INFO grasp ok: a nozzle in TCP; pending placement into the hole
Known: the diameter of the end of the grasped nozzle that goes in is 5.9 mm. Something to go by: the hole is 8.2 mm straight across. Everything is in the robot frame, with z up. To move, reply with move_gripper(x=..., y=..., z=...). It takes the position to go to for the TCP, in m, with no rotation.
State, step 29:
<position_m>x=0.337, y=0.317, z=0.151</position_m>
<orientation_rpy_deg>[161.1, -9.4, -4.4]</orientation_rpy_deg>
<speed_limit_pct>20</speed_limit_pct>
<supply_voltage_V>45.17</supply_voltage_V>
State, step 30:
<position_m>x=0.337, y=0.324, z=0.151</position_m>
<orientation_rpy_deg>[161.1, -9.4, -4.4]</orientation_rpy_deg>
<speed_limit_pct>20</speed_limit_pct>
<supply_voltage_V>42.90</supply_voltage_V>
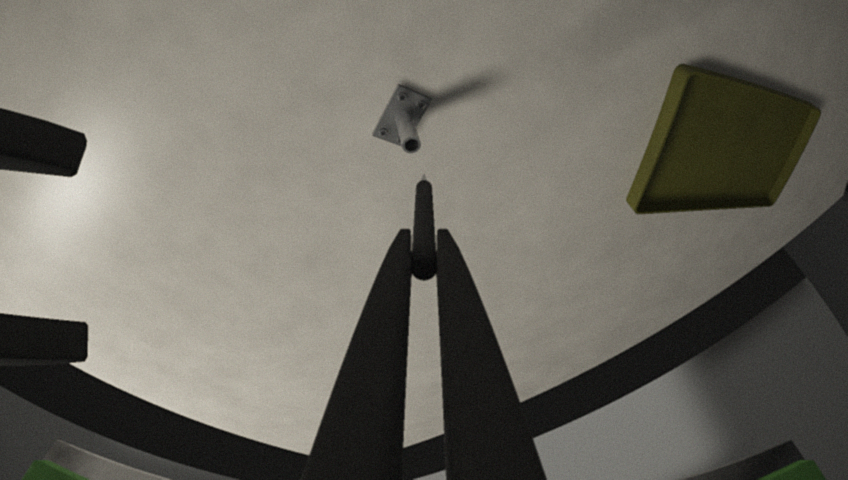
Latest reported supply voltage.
42.90 V
